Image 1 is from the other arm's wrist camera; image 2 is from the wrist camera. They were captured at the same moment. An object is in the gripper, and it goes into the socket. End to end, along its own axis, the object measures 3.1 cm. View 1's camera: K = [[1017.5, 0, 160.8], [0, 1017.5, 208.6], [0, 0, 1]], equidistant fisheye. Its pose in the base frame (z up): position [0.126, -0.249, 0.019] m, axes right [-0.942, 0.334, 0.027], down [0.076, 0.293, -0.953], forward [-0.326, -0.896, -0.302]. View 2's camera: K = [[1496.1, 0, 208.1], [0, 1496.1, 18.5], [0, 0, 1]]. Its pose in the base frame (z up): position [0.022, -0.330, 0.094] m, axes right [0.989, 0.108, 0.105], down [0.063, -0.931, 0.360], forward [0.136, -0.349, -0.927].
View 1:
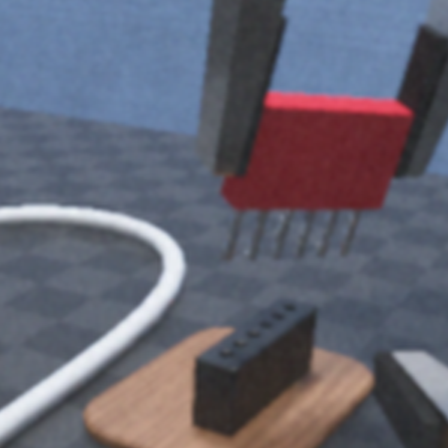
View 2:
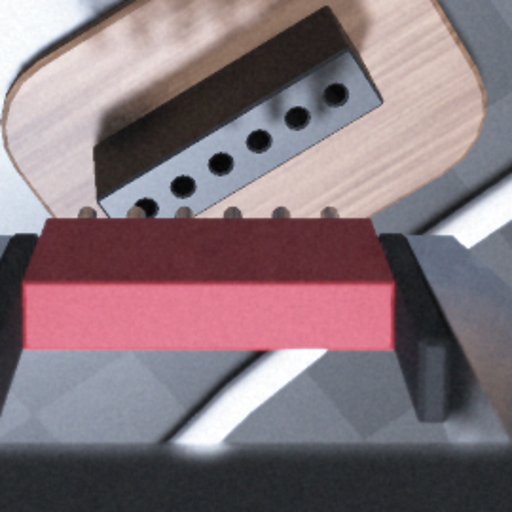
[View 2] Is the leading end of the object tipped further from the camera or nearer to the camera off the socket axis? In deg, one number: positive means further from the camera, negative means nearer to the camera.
14
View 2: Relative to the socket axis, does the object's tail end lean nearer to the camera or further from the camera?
Nearer
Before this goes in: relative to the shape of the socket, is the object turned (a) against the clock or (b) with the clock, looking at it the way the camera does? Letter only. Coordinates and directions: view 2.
b
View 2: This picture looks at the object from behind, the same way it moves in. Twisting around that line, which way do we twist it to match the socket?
Counterclockwise.
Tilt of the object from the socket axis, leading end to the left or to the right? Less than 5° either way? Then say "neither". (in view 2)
neither
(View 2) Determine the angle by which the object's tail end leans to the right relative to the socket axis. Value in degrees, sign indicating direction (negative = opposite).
-3
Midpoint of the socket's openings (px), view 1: (259, 329)
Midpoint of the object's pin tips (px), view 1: (286, 256)
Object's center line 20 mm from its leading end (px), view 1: (316, 158)
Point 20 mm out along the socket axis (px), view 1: (266, 226)
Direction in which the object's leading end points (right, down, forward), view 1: [-0.21, 0.87, 0.44]
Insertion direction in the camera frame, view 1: [-0.03, 0.95, 0.30]
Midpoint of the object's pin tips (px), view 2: (208, 215)
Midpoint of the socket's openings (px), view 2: (240, 152)
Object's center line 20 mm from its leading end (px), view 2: (208, 276)
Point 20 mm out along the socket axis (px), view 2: (264, 240)
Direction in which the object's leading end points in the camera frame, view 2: [0.00, -0.15, 0.99]
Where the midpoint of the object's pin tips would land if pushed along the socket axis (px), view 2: (196, 158)
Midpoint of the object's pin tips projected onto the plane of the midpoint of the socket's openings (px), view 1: (281, 323)
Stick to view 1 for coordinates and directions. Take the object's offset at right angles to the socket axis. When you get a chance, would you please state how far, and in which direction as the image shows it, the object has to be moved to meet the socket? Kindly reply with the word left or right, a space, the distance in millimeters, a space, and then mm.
left 3.9 mm
